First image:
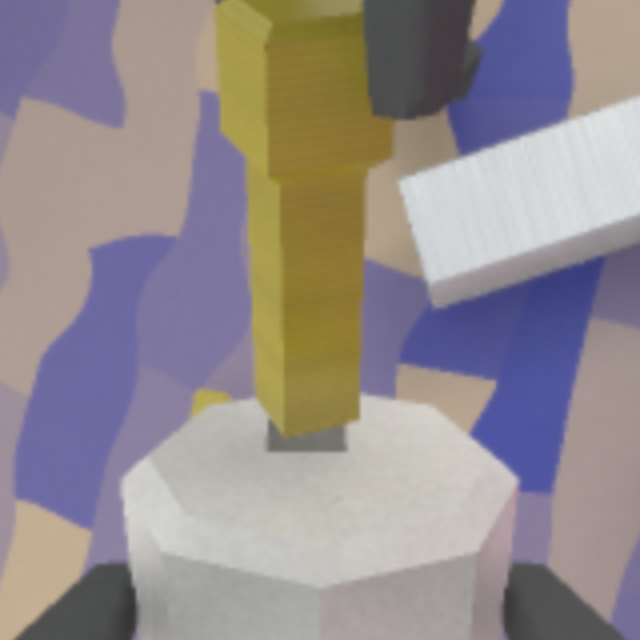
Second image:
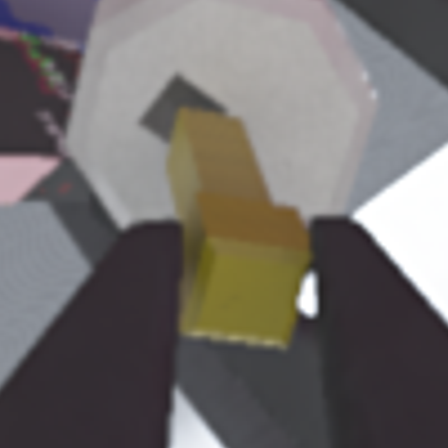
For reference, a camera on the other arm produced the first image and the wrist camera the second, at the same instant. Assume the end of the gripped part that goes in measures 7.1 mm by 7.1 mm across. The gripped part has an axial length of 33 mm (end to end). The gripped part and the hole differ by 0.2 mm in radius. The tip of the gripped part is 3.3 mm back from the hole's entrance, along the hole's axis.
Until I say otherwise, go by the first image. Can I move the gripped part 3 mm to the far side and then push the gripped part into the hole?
Not yet. Tilt the gripped part's back end 8° to the far side, pivoting on its tip. Twist it 24° clockwise, as seen from its back end. Then make that move, and guide it straight in.

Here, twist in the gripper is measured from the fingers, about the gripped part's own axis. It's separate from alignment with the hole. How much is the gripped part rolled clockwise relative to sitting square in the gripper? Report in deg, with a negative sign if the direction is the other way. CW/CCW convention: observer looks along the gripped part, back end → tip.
15
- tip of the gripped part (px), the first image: [306, 412]
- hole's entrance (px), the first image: [306, 433]
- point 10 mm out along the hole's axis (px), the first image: [305, 329]
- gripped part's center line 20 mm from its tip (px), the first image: [305, 190]
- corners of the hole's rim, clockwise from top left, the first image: [268, 417], [345, 417], [347, 451], [265, 451]
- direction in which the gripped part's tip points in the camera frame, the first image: [0.00, 0.74, 0.67]
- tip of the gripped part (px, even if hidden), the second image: [202, 140]
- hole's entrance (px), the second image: [183, 116]
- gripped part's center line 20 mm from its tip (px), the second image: [228, 226]
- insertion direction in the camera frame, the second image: [-0.05, -0.40, 0.91]
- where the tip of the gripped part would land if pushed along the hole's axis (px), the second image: [202, 130]
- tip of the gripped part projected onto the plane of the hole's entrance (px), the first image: [306, 446]

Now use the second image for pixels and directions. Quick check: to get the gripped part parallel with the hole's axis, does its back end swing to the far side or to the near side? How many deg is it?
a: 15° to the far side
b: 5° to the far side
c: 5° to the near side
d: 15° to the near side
c
